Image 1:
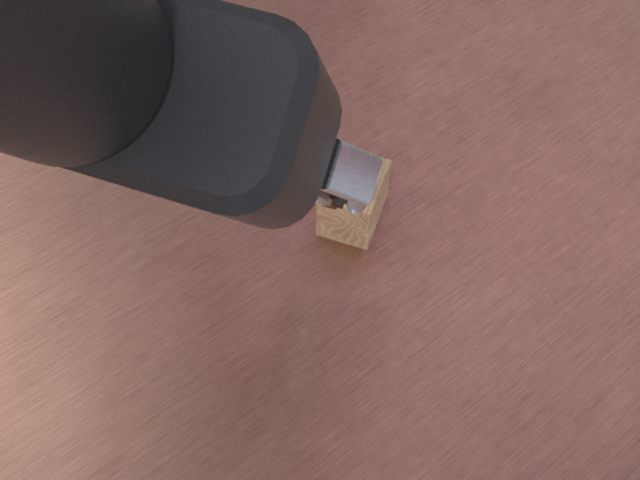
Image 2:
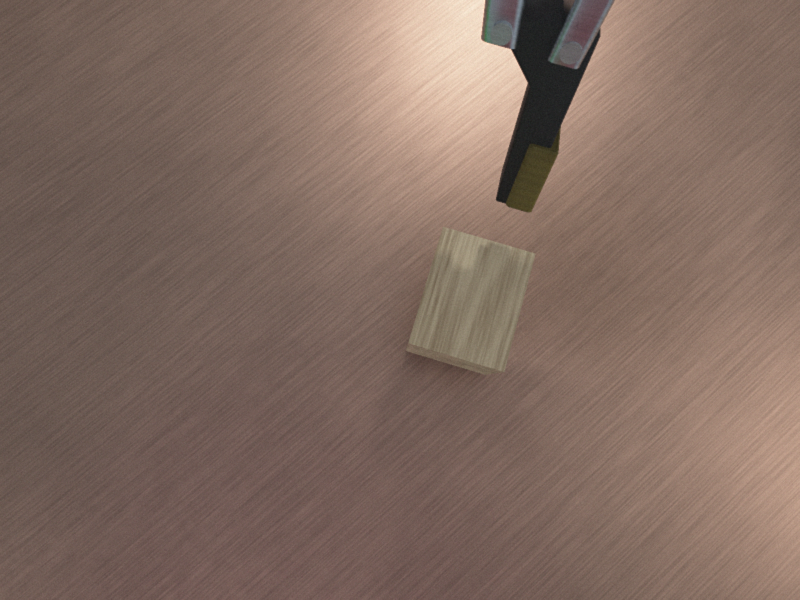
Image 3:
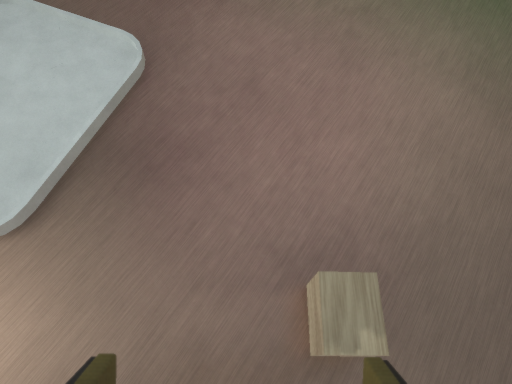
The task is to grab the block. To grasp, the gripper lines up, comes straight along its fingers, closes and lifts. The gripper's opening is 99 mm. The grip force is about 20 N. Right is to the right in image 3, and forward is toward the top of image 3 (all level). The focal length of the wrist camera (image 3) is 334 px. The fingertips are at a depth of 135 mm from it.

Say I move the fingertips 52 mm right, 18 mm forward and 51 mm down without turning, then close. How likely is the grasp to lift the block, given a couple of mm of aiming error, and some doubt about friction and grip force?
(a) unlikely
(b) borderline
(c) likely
c

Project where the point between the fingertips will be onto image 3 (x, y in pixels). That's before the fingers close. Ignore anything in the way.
(333, 337)

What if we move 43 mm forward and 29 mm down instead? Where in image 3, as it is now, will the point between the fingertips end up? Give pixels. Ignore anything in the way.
(242, 282)

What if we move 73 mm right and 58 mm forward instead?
(392, 240)

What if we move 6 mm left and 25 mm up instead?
(222, 379)
